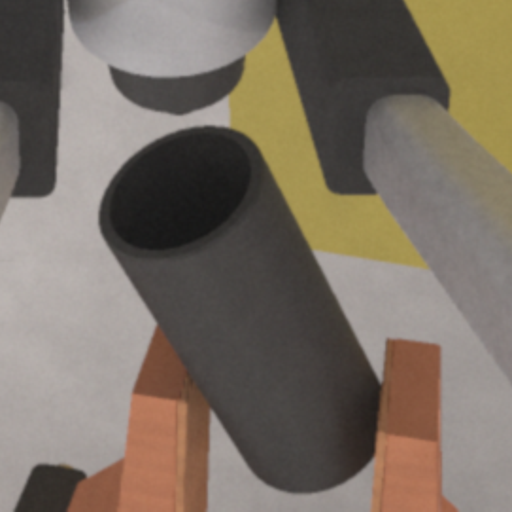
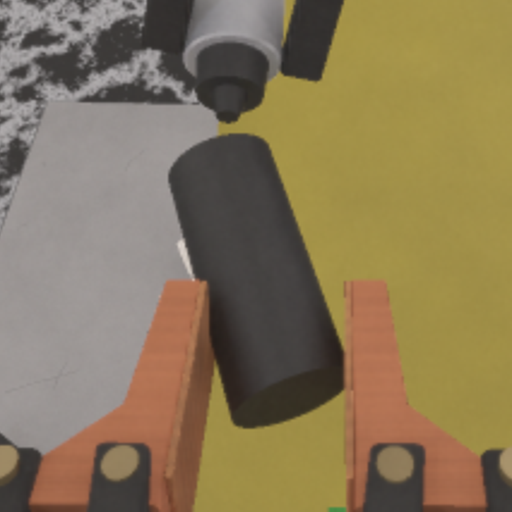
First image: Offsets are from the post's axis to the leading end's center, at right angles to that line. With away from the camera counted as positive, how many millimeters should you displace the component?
2 mm
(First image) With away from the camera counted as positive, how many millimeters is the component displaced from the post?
-2 mm
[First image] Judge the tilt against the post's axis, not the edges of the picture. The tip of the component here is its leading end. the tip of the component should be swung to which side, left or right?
right
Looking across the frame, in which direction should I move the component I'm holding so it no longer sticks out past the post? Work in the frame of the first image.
To the right.
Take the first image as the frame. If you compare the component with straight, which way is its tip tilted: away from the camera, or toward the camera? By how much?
Away from the camera, 6 degrees
